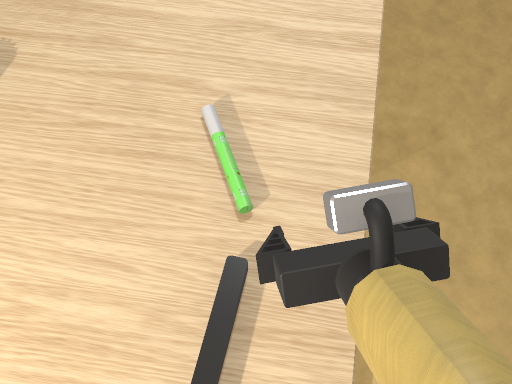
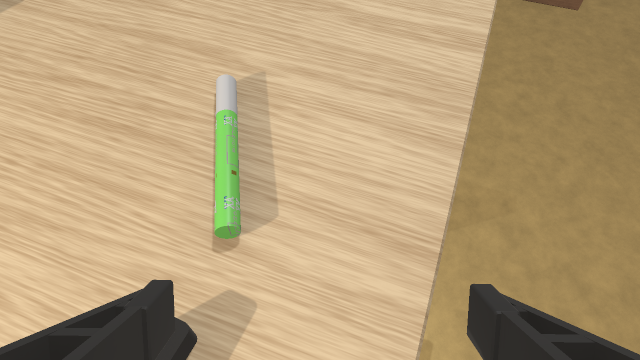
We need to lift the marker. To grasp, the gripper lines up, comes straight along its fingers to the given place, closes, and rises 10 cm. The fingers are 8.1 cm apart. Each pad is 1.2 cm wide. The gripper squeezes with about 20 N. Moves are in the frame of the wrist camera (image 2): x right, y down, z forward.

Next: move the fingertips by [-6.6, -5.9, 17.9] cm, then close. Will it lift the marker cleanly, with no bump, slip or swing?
Yes.

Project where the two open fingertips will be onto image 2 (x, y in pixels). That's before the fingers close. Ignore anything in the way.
[169, 145] and [284, 146]

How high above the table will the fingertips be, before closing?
1.2 cm
